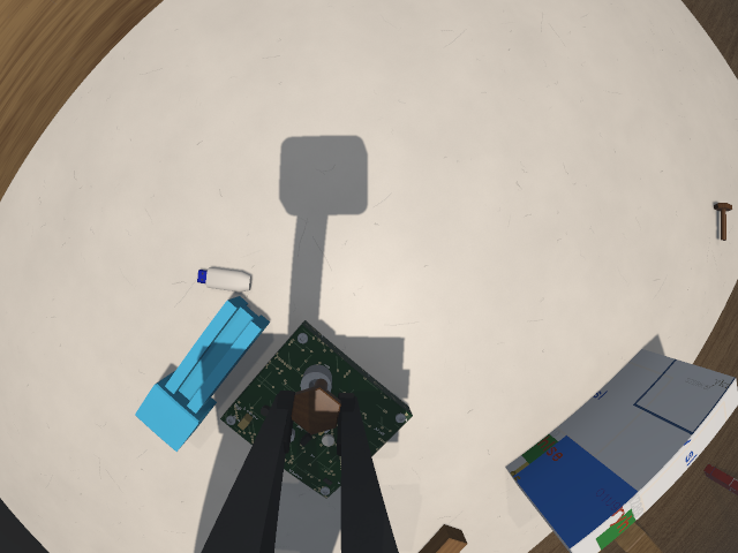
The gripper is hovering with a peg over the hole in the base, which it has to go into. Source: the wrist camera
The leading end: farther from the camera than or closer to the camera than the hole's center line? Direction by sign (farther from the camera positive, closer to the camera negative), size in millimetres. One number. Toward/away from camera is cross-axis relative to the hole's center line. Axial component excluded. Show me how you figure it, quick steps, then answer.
Leading end at [321, 384], hole at [315, 386]
Gap along the axis ≈ 24.5 mm
Pushed straight in, it lands at [324, 369]
Its miss has a component of 18.2 px closer to the camera
Scale that way ≈ 1.76 px/mm
Offset = 18.2 / 1.76 = 10.3 mm
Final answer: -10.3
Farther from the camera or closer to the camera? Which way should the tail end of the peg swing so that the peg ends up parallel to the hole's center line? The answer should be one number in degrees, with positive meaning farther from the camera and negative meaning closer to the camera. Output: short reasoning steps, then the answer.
If it were straight, the peg would be seen about 19° from end-on
It's seen about 19° from end-on
Its tail end leans 19 - 19 = 0°
Final answer: 0
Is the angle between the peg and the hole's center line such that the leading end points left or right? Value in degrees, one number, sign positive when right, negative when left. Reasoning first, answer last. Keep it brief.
Leading end at [321, 384]
30 mm back along its center line: [316, 408]
If it were straight, that would be at [316, 409]
The difference has a component of 0.5 px left
At about 2.59 px/mm, that's 0.5 / 2.59 = 0.2 mm
Its tail end leans asin(0.2 / 30) = 0° that way
Final answer: 0
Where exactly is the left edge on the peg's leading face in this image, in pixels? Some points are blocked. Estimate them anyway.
[314, 383]
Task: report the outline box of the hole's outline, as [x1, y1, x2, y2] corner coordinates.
[308, 379, 323, 393]
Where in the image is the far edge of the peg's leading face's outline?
[319, 390]
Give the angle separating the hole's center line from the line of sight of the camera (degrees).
20
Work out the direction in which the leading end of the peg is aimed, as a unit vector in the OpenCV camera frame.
[-0.06, -0.03, 1.00]
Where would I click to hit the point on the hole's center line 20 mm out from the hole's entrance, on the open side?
[312, 400]
